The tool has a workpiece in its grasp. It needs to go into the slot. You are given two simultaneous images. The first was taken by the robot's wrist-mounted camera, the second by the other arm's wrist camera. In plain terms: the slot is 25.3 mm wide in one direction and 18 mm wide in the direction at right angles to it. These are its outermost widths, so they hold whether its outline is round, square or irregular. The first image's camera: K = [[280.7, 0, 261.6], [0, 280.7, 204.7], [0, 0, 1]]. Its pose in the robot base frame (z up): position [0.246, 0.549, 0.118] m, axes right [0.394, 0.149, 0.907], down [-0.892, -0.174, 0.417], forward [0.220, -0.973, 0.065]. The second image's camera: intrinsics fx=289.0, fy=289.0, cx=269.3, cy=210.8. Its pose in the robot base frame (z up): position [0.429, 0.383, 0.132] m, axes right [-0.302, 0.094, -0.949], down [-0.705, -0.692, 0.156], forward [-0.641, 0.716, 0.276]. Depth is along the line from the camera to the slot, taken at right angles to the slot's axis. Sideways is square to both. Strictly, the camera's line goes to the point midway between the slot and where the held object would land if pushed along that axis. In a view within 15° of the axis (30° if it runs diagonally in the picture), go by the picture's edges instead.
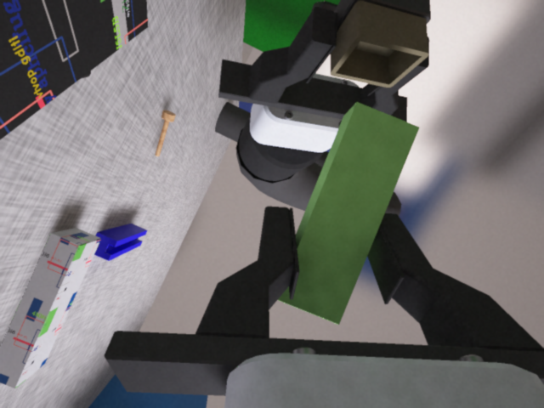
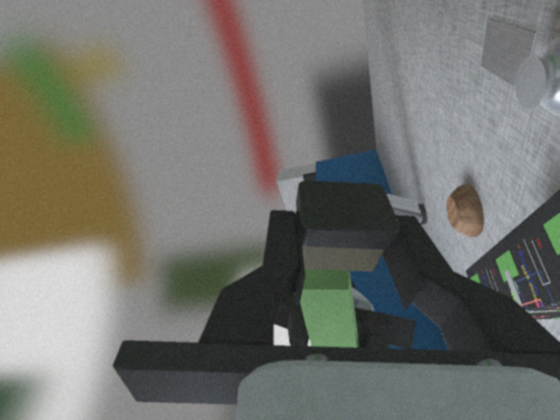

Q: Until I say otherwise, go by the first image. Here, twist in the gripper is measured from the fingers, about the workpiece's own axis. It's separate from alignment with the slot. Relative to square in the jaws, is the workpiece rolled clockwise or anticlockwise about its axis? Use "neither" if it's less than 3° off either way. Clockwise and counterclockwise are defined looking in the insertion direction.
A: neither

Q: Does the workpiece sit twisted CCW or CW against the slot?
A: It sits twisted 11° CCW.

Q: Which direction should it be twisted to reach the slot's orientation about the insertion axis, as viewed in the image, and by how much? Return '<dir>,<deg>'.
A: clockwise,11

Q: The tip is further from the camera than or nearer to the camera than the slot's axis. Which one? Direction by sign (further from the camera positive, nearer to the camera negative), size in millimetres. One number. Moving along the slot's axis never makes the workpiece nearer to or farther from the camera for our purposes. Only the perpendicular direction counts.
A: -1.9

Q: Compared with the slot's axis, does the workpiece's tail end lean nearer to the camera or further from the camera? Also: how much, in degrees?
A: Further, 3°
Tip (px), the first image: (378, 121)
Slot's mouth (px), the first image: (376, 65)
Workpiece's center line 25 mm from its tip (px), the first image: (353, 184)
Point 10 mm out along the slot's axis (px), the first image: (376, 88)
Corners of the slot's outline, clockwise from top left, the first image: (360, 41), (421, 56), (389, 84), (335, 73)
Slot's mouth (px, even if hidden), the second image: (332, 247)
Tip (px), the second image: (323, 277)
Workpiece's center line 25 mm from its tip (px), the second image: (330, 313)
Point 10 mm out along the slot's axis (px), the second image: (328, 261)
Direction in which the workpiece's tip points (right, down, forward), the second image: [-0.23, -0.85, -0.47]
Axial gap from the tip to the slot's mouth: 24.4 mm
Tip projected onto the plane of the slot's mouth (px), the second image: (333, 243)
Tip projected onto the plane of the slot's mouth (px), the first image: (377, 61)
